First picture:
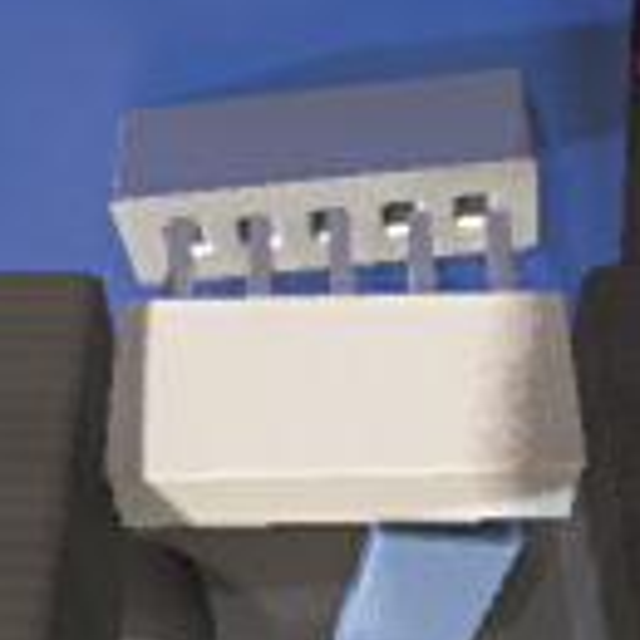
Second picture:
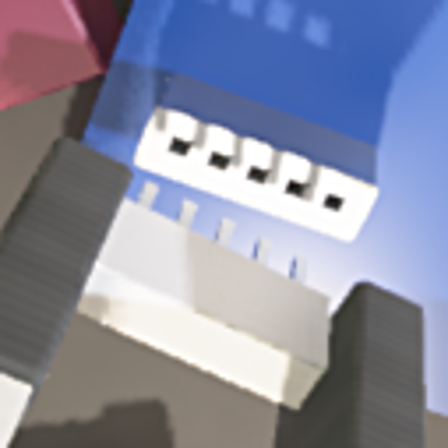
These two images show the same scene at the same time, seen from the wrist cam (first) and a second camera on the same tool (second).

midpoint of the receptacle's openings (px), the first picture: [328, 224]
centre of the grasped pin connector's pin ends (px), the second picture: [226, 225]
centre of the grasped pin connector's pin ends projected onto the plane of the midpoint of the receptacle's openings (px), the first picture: [339, 170]
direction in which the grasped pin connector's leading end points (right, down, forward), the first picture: [-0.03, -0.84, 0.55]
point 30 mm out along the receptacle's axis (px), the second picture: [215, 357]
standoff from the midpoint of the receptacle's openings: 4.5 mm
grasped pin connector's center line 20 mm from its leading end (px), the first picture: [346, 493]
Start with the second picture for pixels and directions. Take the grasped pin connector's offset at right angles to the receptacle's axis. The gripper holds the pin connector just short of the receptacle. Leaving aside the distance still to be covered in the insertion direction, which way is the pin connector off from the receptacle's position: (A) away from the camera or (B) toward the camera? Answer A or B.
A
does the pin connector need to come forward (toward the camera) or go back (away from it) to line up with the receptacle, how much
forward, 4.7 mm
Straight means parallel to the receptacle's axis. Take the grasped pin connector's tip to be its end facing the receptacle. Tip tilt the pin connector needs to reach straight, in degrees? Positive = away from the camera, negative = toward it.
-4°
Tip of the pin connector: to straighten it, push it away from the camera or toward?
Toward
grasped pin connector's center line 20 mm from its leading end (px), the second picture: [198, 337]
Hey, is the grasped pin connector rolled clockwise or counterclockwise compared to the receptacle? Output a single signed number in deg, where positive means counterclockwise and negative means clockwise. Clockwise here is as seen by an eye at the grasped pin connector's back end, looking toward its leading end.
-7
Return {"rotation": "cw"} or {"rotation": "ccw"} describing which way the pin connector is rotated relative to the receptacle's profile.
{"rotation": "cw"}
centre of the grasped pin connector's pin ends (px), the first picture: [339, 220]
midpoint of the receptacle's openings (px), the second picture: [257, 175]
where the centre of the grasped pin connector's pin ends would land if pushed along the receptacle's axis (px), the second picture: [231, 202]
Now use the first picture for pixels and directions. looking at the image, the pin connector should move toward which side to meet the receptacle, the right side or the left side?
the left side
